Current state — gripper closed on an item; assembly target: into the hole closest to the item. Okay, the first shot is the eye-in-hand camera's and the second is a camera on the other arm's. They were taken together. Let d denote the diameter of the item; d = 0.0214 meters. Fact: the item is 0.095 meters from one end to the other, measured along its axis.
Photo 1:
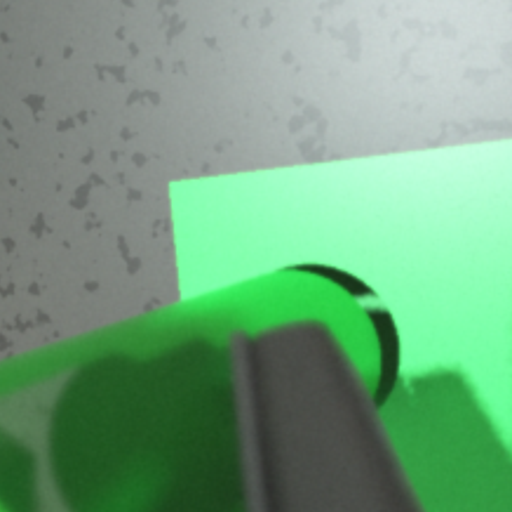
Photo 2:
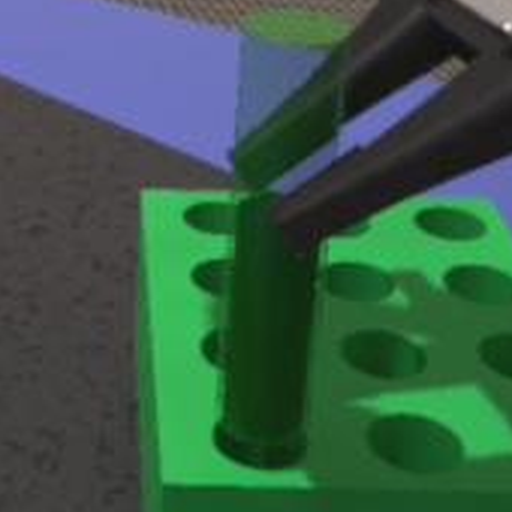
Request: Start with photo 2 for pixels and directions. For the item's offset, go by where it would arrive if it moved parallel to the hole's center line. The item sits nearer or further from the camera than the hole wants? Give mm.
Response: Nearer, 1.1 mm.
